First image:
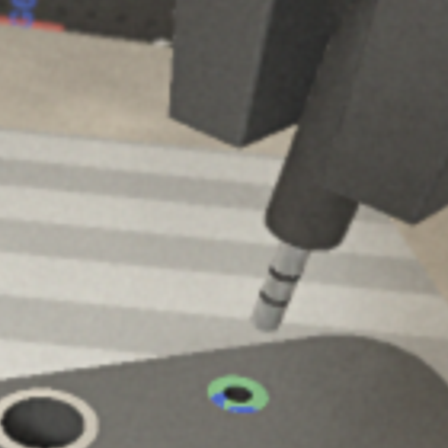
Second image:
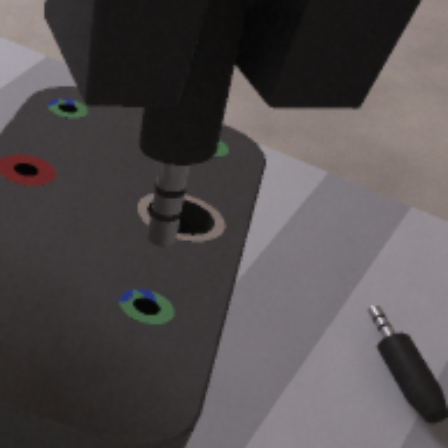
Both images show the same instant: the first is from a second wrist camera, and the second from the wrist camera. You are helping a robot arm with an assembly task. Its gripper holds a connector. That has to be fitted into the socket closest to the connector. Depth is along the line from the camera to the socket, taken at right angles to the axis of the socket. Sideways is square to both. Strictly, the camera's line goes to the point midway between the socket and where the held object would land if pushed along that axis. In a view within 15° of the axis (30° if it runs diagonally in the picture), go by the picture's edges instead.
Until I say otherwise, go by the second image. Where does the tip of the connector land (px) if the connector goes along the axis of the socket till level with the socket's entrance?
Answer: [137, 306]

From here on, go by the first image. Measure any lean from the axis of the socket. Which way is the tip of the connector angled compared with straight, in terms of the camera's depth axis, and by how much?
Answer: Away from the camera, 5°

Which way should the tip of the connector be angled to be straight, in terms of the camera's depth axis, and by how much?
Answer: Toward the camera, 5°

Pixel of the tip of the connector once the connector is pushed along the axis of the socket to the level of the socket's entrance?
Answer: [246, 399]

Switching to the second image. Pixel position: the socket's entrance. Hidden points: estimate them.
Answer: [146, 306]

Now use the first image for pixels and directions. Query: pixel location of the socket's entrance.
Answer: [237, 394]

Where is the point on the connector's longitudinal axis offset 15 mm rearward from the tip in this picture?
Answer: [307, 218]

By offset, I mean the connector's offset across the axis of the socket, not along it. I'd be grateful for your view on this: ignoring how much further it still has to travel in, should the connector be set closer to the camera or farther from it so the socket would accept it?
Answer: farther

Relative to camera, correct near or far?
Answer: Far

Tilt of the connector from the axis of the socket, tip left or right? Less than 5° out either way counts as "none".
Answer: left

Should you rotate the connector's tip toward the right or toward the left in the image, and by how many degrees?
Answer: Toward the right, 8°

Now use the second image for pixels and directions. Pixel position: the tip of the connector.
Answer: [161, 241]

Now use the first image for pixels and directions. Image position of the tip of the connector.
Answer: [263, 325]

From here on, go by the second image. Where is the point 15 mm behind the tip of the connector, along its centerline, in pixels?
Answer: [178, 138]

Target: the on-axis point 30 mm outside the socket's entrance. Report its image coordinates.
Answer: [221, 107]

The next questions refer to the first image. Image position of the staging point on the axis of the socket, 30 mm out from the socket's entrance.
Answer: [285, 171]
